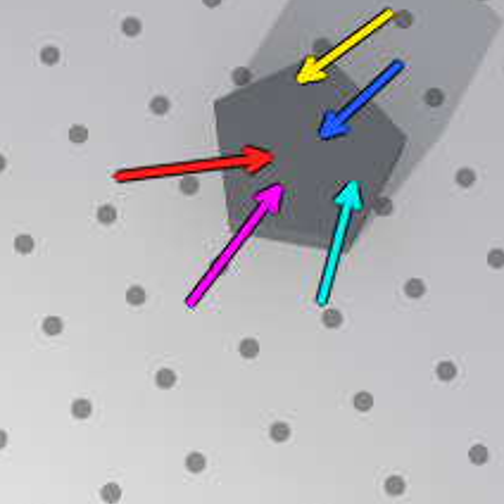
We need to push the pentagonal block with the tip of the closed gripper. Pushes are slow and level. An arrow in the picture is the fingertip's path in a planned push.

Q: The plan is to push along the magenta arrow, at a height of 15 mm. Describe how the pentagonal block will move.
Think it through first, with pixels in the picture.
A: The push goes from (190, 302) to (277, 188).
In the picture, it goes mostly up.
The center of mass is at (303, 156).
The push's line passes through the center of mass.
Pushing up, through the center of mass, slides it with almost no turn.
Answer: It slides along with almost no turn.
